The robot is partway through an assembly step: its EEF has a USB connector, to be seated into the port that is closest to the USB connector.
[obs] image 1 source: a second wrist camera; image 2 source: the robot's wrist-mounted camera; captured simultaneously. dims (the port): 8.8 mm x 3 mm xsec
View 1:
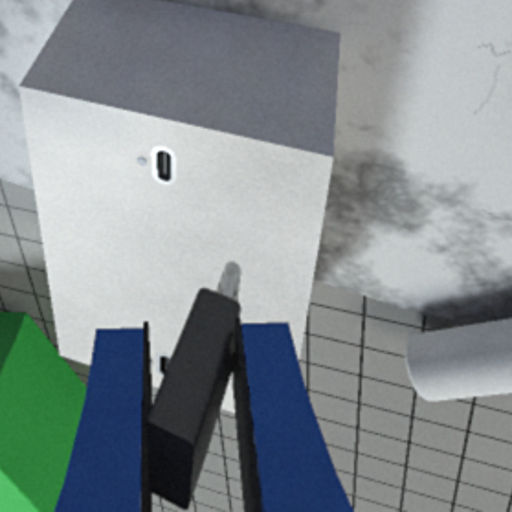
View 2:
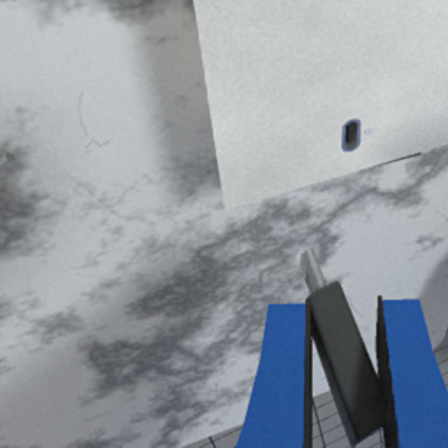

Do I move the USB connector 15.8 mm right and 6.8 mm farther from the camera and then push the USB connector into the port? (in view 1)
No. That move goes the wrong way. Tilt the USB connector's tail end 9° right and 13° farther from the camera, pivoting on its tip. Move the USB connector 15.8 mm left and 6.8 mm farther from the camera. Then push it straight in.
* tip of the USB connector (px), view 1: (232, 282)
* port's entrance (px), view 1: (163, 165)
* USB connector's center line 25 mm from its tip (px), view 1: (170, 454)
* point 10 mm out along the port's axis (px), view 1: (148, 214)
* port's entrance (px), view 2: (351, 135)
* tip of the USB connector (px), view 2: (306, 255)
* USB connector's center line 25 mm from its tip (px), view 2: (368, 423)
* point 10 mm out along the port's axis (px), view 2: (368, 172)
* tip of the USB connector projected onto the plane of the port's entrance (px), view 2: (281, 169)
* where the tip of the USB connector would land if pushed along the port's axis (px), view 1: (252, 170)
